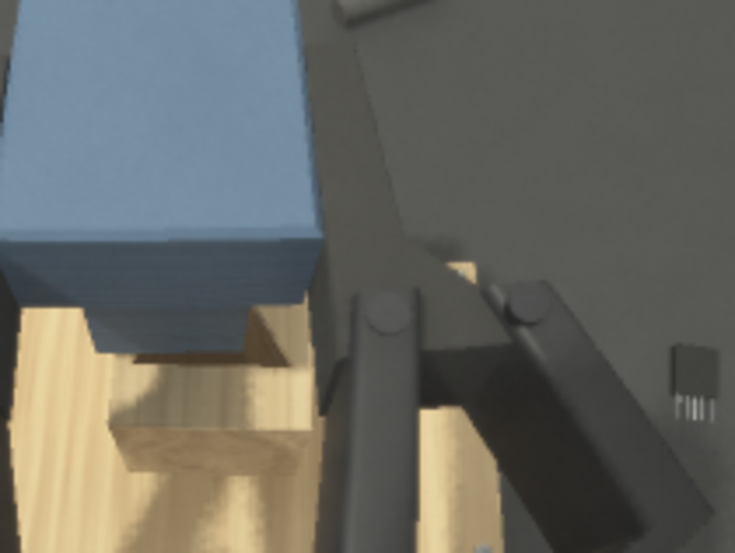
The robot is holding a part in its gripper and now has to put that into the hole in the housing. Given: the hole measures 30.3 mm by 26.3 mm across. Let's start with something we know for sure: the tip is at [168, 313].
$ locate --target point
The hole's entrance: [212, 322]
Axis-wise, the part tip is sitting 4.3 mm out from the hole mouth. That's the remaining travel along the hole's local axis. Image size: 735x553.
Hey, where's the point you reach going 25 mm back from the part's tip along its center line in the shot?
[165, 258]
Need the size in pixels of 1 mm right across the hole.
5.1
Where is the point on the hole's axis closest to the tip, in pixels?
[212, 314]
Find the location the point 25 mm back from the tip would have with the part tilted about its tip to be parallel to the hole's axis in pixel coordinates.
[160, 254]
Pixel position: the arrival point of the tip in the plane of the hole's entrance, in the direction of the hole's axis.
[169, 322]
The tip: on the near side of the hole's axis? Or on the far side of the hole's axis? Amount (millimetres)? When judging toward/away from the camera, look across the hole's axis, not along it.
far side, 0.8 mm
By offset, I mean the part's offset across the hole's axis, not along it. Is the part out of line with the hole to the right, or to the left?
left
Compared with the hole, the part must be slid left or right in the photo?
Right
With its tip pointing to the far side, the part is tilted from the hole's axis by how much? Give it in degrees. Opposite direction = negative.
+2
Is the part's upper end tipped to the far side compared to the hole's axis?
no
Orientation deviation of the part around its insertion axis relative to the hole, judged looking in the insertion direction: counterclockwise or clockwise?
counterclockwise
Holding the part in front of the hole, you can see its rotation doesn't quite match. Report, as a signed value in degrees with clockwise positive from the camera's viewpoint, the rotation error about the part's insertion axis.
-3 degrees
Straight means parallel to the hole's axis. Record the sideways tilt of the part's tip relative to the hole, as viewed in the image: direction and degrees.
Left, 2°
